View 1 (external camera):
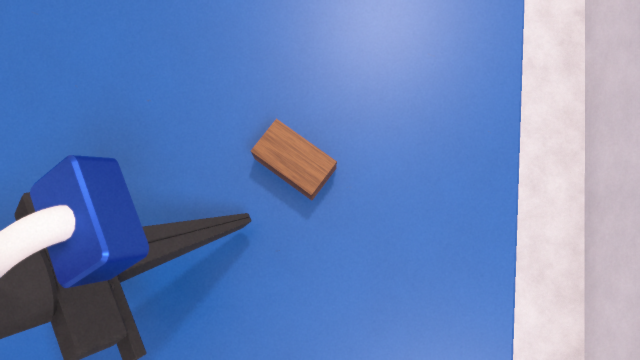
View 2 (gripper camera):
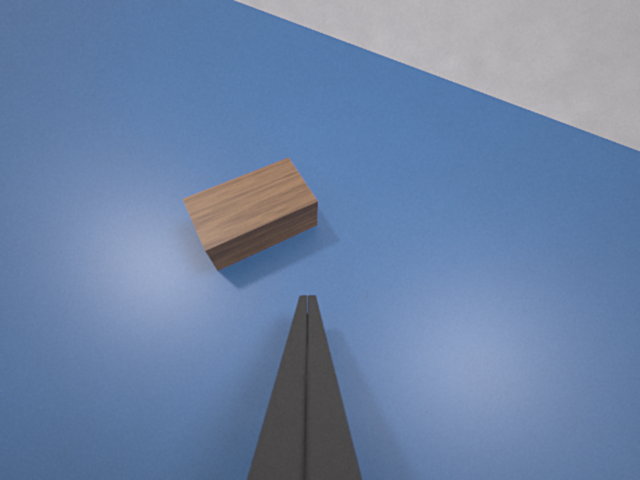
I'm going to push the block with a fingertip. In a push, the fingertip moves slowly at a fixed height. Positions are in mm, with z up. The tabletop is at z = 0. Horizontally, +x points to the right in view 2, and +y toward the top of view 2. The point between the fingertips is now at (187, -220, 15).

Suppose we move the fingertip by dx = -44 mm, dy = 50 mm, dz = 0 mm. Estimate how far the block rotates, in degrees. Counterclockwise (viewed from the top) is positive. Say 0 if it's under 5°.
-46
